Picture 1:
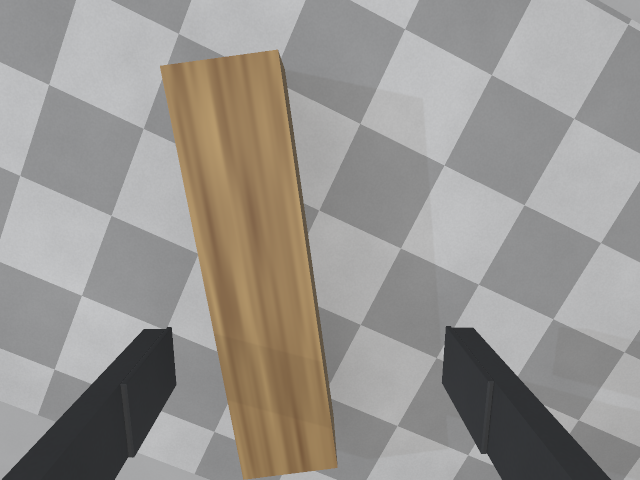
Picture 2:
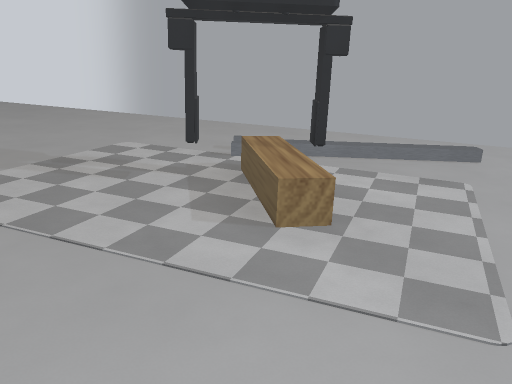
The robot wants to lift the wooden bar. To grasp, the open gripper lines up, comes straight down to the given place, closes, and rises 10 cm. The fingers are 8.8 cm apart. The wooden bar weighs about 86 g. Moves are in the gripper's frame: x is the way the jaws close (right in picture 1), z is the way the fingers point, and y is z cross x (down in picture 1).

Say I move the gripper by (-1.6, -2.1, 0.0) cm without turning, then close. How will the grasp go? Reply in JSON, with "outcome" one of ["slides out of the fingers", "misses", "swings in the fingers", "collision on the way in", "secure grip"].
{"outcome": "misses"}
